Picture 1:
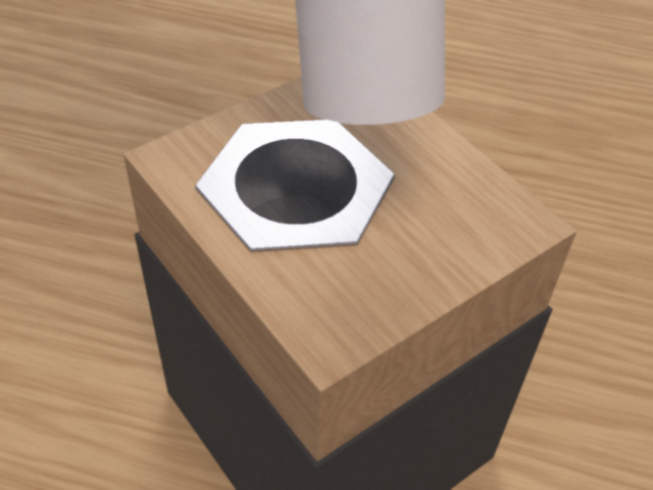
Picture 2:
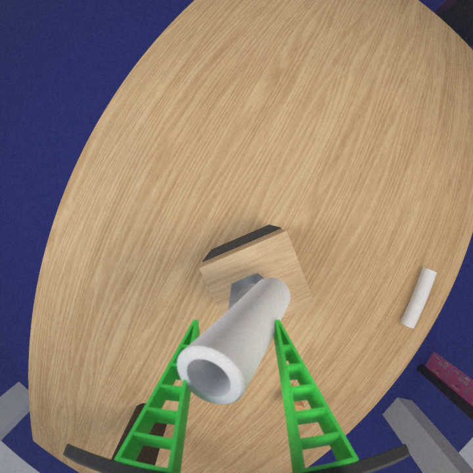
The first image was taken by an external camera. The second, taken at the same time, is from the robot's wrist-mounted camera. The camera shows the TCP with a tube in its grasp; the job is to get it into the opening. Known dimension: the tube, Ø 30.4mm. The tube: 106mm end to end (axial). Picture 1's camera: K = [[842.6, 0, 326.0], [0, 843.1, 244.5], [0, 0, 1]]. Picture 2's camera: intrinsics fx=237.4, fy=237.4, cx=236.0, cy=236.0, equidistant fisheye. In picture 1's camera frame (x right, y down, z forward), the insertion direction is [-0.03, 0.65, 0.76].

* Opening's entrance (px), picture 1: (296, 179)
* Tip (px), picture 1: (373, 99)
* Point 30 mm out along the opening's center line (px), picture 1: (296, 84)
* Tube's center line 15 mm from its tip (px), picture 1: (371, 29)
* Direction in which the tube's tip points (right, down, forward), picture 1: [0.07, 0.87, 0.48]
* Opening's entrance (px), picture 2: (253, 299)
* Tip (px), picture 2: (271, 295)
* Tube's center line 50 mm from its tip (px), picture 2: (251, 322)
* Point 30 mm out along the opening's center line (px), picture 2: (255, 311)
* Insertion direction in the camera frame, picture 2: [0.00, -0.08, 1.00]
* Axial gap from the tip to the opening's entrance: 33 mm
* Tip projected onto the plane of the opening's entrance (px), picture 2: (266, 284)
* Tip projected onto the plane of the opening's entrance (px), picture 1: (363, 204)
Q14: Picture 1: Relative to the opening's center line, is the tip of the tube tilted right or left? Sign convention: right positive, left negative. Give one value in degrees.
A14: 6
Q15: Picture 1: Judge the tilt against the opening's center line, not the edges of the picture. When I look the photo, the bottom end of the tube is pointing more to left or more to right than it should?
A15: right
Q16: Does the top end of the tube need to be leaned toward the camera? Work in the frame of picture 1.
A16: Yes
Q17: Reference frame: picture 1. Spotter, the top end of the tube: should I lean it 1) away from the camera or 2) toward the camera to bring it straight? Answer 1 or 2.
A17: 2
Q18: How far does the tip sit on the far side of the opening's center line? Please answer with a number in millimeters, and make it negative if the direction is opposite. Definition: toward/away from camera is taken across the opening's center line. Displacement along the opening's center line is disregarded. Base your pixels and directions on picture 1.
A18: -7
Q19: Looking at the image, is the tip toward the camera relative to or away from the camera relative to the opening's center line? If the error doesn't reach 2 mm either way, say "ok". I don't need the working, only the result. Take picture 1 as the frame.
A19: Toward
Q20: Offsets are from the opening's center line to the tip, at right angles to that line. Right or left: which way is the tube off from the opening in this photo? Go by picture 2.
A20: It's off to the right.
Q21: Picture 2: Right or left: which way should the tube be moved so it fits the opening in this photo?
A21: left
